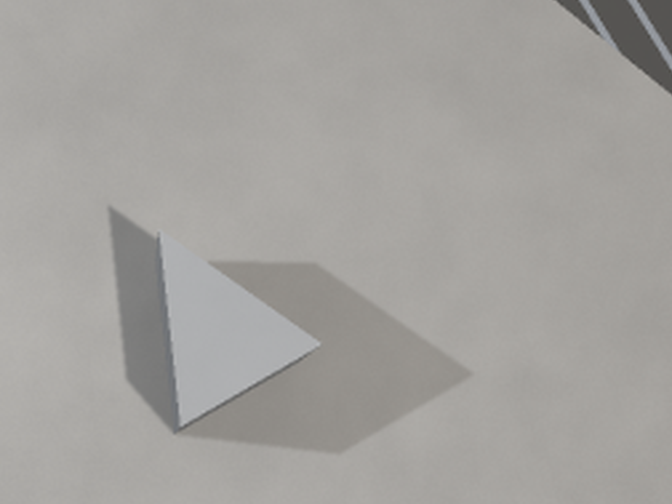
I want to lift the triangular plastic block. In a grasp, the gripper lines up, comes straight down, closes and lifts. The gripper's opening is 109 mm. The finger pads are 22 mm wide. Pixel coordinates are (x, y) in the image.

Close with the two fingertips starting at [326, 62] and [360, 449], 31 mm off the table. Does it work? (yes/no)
no
